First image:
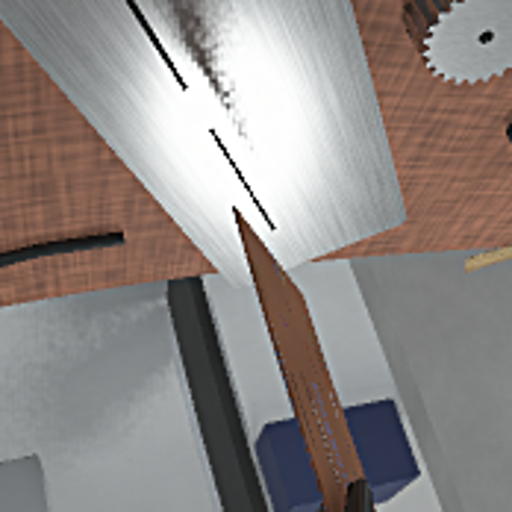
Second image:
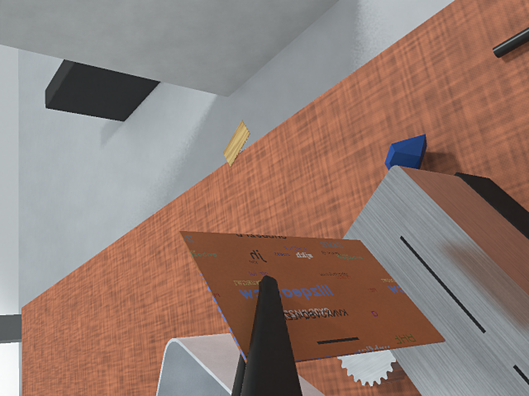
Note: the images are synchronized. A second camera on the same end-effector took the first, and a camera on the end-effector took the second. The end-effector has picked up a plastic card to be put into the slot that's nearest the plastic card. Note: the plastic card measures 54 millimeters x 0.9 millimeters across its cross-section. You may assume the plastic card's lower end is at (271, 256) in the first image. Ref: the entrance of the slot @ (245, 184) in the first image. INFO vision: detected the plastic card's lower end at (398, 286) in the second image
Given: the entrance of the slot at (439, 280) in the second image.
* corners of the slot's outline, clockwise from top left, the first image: (208, 131), (214, 128), (275, 228), (271, 230)
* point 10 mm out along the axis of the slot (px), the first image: (254, 211)
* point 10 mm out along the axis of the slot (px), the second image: (424, 281)
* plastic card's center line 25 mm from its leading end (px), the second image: (354, 287)
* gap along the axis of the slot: 27 mm
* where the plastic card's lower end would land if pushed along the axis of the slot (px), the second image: (440, 285)
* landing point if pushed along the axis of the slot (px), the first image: (247, 180)
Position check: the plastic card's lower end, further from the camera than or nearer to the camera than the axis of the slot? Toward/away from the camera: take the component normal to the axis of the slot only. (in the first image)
nearer
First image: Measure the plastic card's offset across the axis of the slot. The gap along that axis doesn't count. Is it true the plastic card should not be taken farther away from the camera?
No
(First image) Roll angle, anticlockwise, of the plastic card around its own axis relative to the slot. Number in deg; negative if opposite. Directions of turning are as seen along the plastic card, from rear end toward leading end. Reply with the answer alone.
+2
